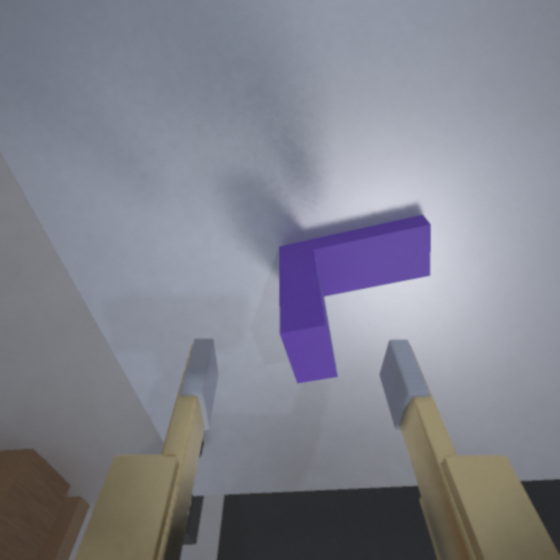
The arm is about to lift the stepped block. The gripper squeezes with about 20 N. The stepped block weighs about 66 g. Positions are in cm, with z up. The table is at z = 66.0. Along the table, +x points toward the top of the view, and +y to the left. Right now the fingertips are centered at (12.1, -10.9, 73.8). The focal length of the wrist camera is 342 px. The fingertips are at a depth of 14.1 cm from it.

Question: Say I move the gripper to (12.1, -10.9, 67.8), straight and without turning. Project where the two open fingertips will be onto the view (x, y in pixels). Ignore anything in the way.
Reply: (232, 273) and (356, 273)

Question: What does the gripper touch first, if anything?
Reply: Nothing
